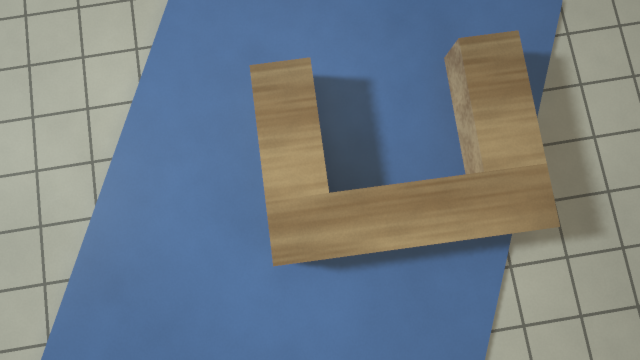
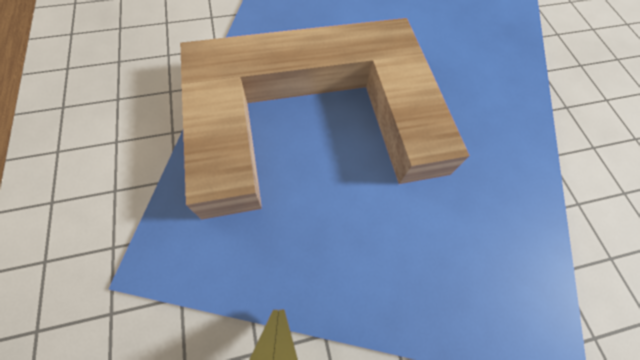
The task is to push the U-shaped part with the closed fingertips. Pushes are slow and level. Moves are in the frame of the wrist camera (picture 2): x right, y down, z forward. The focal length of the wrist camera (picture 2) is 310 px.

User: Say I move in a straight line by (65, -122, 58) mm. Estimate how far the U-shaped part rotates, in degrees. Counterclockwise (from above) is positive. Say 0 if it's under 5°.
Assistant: 26

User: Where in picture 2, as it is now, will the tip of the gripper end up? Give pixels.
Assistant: (402, 63)

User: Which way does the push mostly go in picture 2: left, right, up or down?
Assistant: up

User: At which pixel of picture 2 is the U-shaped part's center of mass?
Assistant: (311, 95)

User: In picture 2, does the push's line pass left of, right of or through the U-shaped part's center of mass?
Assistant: Right of it

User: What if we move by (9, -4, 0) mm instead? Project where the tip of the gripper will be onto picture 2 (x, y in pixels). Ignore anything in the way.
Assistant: (302, 305)
